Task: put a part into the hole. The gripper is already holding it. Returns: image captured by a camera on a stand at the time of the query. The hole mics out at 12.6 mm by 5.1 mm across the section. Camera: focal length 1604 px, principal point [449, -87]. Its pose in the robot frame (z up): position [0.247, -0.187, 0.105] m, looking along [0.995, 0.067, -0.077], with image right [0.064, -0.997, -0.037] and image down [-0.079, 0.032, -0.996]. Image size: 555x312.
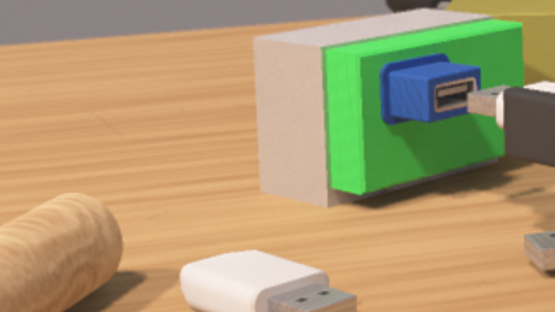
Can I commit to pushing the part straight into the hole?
Yes. It's lined up and straight, so slide it straight in.

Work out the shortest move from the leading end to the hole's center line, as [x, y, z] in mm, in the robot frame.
[0.0, 0.0, -0.1]

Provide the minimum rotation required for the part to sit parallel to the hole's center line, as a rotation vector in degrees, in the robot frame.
[0, 0, 0]

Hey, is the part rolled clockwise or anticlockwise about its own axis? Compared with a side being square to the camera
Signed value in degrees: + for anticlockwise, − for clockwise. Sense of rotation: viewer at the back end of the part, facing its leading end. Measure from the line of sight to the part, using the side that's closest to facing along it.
15.7

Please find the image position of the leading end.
[485, 98]

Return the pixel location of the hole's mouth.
[455, 94]

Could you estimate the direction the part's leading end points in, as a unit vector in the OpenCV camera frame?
[-0.70, -0.04, 0.71]

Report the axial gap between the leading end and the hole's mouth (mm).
9.9 mm

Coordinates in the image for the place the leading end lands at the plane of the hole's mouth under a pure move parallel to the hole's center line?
[455, 94]

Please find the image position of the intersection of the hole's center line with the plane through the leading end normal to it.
[485, 99]
